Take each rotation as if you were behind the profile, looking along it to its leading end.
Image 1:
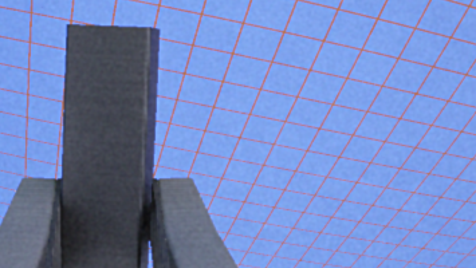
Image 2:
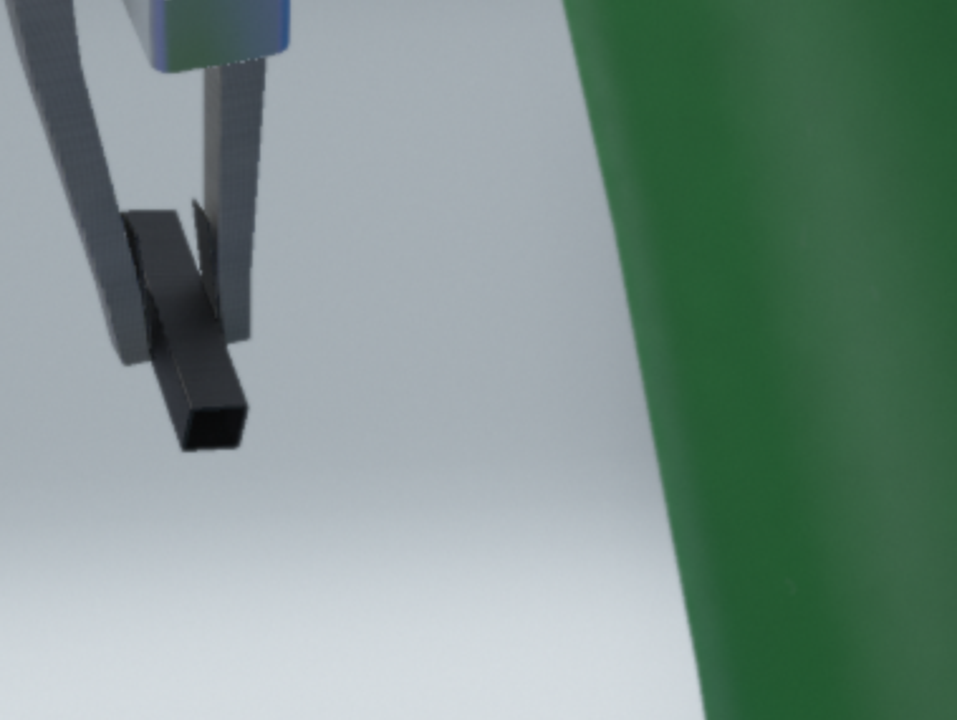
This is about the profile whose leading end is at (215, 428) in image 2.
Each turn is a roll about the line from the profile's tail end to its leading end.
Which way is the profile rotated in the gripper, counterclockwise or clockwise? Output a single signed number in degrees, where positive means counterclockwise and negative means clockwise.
11
